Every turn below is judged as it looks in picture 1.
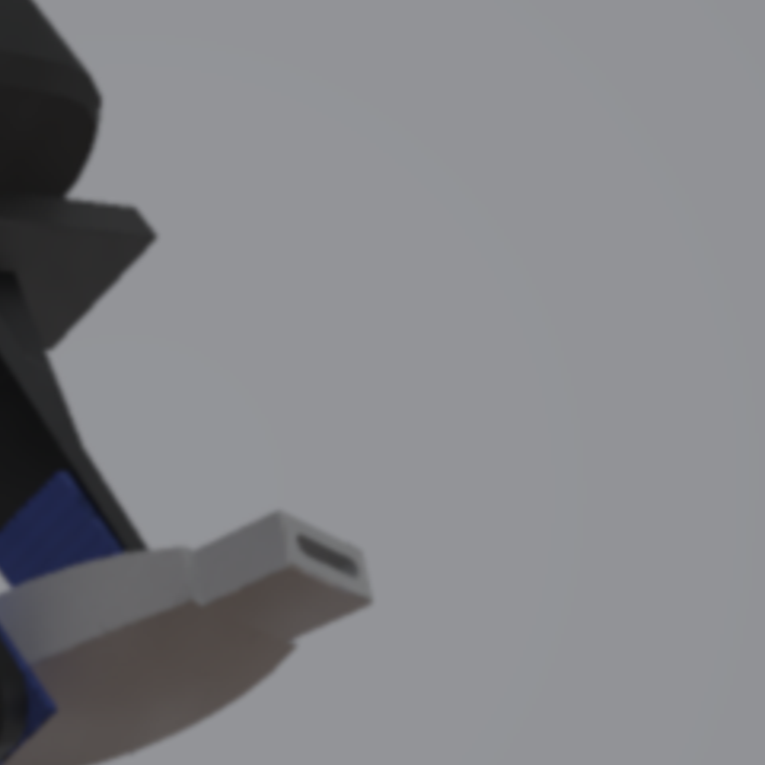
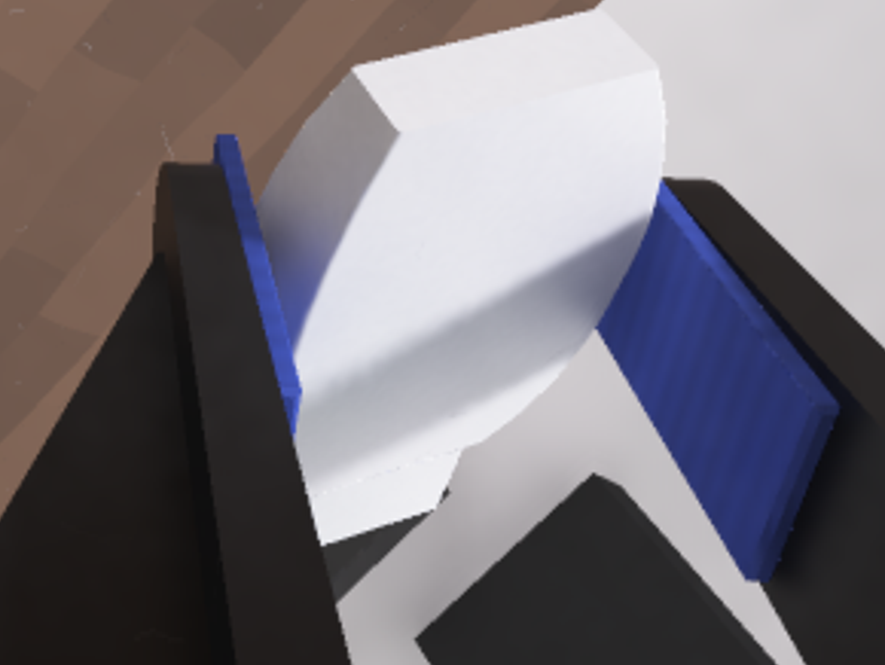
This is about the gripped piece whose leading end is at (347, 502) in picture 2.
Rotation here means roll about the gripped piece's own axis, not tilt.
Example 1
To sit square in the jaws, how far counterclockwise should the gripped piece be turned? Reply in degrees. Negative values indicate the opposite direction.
20
